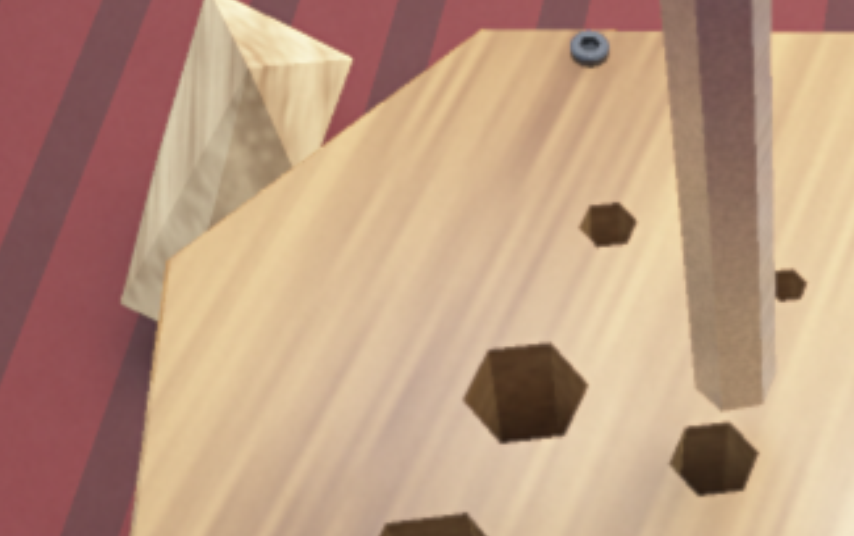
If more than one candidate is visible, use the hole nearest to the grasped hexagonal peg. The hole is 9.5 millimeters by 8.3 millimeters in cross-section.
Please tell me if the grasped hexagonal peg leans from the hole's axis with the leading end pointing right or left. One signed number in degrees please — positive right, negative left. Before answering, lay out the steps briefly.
Leading end at (735, 383)
30 mm back along its center line: (723, 147)
If it were straight, that would be at (763, 187)
The difference has a component of 45.6 px left
At about 12.37 px/mm, that's 45.6 / 12.37 = 3.7 mm
Its rear end leans asin(3.7 / 30) = 7° that way, so its leading end points right
So: 7

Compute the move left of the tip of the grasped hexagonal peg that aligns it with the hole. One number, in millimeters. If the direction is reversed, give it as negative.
1.1

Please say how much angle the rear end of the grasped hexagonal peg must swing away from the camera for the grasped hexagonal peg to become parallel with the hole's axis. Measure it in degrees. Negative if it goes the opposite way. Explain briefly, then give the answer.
If it were straight, the grasped hexagonal peg would be seen about 32° from end-on
It's seen about 39° from end-on
Its rear end leans 39 - 32 = 7° farther from the camera, so its leading end points closer to the camera
So: -7

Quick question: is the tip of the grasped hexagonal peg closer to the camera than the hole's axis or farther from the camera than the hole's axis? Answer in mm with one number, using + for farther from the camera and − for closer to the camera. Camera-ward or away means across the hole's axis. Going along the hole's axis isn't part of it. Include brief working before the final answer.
Leading end at (735, 383), hole at (714, 458)
Gap along the axis ≈ 7.9 mm
Pushed straight in, it lands at (730, 423)
Its miss has a component of 36.9 px farther from the camera
Scale that way ≈ 8.44 px/mm
Offset = 36.9 / 8.44 = 4.4 mm
So: 4.4
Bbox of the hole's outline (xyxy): [670, 421, 757, 496]
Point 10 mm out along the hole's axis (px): (720, 409)
